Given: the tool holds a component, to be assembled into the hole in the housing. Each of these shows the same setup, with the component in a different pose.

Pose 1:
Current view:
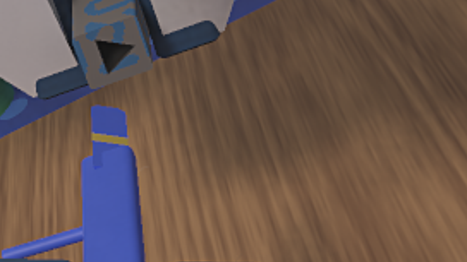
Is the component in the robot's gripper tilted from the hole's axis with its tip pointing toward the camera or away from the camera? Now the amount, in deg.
0 degrees
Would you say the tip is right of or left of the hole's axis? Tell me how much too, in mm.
left, 1 mm
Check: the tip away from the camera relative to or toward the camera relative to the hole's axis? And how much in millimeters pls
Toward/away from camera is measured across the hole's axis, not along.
0 mm
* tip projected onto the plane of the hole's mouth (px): (103, 53)

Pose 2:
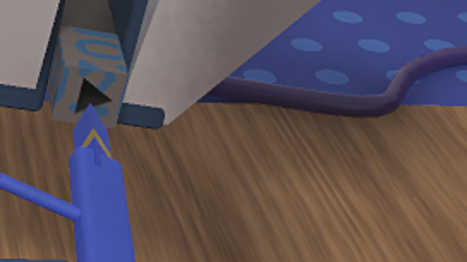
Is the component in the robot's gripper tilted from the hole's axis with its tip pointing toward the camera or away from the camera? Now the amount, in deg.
toward, 1 degree
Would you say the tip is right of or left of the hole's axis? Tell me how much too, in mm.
left, 1 mm
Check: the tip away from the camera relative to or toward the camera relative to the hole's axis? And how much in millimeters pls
toward, 4 mm
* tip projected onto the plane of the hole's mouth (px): (80, 70)

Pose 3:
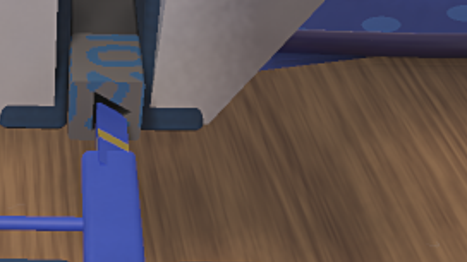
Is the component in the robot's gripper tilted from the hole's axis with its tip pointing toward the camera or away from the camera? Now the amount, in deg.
0 degrees
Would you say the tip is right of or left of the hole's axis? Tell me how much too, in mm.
0 mm
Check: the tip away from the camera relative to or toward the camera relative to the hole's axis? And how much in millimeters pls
0 mm
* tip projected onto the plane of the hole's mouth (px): (105, 111)

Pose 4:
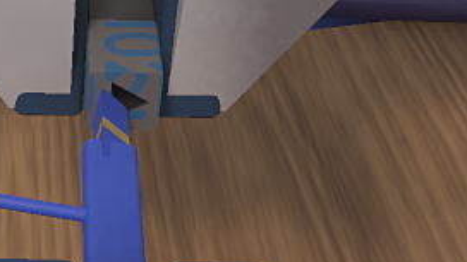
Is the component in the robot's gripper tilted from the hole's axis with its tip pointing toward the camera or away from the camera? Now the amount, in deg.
0 degrees
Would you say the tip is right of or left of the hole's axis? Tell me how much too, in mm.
left, 2 mm
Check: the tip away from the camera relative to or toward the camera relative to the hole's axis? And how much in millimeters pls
toward, 1 mm
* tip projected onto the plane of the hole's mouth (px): (106, 98)

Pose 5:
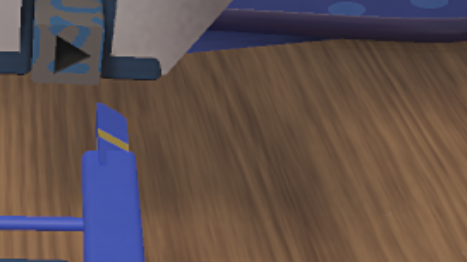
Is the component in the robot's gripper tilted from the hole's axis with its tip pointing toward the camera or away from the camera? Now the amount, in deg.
0 degrees
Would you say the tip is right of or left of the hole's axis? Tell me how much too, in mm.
right, 5 mm
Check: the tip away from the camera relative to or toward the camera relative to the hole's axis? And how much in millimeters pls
away, 2 mm
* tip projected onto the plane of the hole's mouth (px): (103, 68)

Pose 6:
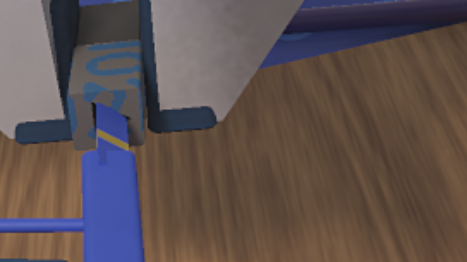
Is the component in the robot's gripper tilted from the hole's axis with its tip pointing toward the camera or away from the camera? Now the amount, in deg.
away, 1 degree
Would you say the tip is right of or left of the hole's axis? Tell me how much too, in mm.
0 mm
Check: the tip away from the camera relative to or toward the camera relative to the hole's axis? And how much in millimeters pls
toward, 1 mm
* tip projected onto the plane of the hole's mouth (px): (105, 111)
